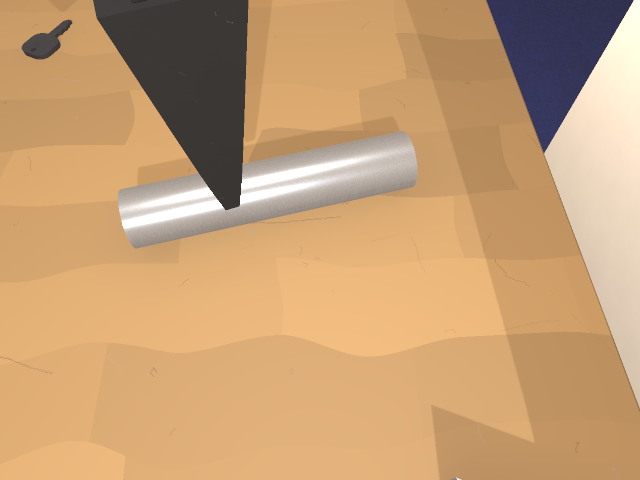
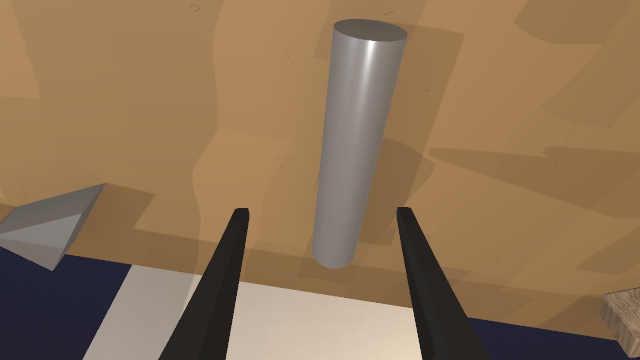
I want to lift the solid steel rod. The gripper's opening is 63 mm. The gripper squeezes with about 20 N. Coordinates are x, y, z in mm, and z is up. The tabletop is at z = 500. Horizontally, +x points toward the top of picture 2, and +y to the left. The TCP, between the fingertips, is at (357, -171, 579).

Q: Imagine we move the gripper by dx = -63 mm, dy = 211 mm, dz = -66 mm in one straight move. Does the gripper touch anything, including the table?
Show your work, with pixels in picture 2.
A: Path of the gripper's tip: (322, 210) to (25, 205)
Height above the table: 79 mm to 13 mm
After 204 mm, a finger hits the triangular solid steel block at (81, 213).
Answer: Yes.

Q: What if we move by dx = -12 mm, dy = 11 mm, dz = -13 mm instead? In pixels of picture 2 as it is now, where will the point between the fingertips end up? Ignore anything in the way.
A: (299, 207)

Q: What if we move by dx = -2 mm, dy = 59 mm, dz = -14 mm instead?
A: (195, 191)

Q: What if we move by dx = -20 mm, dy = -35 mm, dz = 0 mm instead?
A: (397, 240)

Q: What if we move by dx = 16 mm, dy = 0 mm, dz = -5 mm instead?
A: (322, 174)
